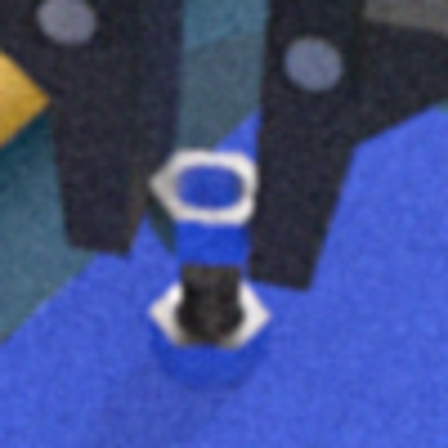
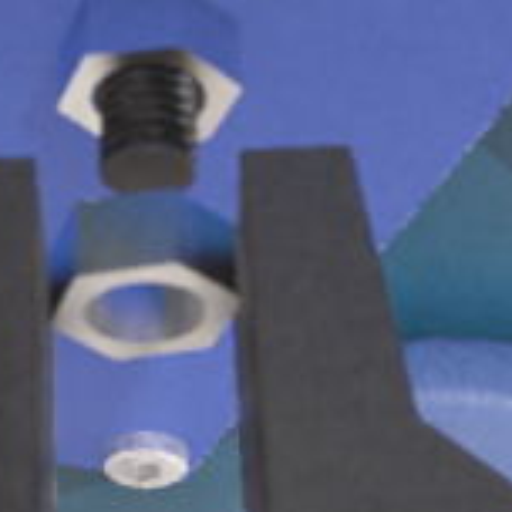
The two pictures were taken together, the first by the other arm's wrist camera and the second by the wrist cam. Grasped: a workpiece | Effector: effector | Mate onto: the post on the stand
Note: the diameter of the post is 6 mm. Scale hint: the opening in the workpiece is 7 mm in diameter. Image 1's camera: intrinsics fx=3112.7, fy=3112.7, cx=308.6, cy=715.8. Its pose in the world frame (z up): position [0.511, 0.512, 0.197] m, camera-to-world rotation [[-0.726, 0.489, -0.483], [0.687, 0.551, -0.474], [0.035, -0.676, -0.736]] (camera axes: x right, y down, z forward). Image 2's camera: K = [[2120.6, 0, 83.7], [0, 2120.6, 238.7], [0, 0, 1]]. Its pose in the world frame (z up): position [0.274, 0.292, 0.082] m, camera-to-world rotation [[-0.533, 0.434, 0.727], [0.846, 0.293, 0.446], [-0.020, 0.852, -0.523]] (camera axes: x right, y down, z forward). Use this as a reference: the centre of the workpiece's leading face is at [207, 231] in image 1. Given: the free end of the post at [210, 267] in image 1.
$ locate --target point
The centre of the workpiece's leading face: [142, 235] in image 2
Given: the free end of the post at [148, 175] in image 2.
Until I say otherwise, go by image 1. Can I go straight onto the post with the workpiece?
Yes. It's lined up and straight, so slide it straight on.
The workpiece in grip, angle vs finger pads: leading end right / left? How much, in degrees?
0.0°
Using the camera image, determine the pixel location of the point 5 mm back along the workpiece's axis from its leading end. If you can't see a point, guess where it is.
[210, 187]
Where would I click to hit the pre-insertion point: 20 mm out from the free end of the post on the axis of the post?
[213, 87]
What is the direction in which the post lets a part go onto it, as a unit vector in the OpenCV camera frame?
[-0.03, 0.68, 0.74]
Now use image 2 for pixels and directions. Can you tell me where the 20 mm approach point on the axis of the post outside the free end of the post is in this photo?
[146, 491]
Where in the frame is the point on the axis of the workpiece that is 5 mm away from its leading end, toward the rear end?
[145, 311]
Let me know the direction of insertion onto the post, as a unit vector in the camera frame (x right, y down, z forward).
[0.02, -0.85, 0.52]
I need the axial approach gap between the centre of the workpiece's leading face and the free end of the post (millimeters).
4.1
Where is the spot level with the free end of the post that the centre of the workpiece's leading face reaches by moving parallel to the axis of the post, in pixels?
[143, 175]
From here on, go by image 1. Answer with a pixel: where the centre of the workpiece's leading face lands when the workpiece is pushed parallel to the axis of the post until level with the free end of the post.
[207, 267]
